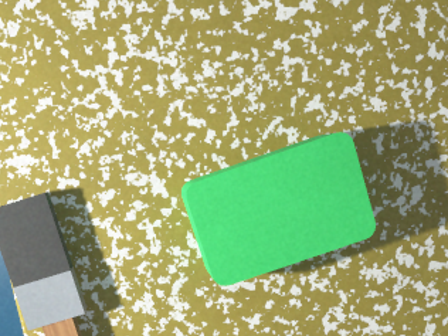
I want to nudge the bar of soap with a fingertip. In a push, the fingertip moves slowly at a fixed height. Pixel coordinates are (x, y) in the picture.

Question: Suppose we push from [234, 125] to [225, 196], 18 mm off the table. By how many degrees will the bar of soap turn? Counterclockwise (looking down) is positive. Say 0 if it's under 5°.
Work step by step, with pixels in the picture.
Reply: In the picture, it goes mostly down.
The center of mass is at [274, 208].
The push's line passes left of the center of mass.
Pushing down, left of the center of mass, turns it counterclockwise.
Answer: 24
